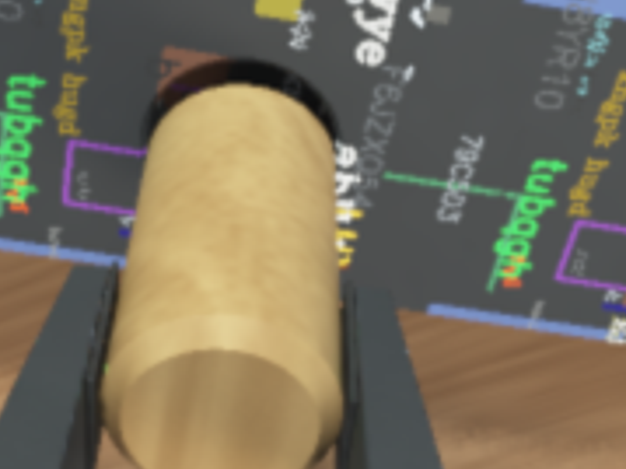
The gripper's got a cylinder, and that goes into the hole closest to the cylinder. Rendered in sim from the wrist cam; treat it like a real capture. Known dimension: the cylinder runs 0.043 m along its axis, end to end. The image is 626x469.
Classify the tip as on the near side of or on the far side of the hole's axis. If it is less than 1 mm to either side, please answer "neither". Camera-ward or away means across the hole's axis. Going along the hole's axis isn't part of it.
neither

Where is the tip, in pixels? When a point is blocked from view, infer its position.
[242, 160]

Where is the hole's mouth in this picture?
[240, 149]

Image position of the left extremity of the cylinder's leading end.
[166, 155]

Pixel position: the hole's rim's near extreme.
[246, 63]

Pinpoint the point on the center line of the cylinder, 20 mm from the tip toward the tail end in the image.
[233, 264]

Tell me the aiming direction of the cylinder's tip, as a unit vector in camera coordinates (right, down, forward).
[0.03, -0.57, 0.82]

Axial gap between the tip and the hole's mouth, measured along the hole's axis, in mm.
2.5 mm

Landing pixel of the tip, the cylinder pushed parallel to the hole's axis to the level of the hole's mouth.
[242, 149]

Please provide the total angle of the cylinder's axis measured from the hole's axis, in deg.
1
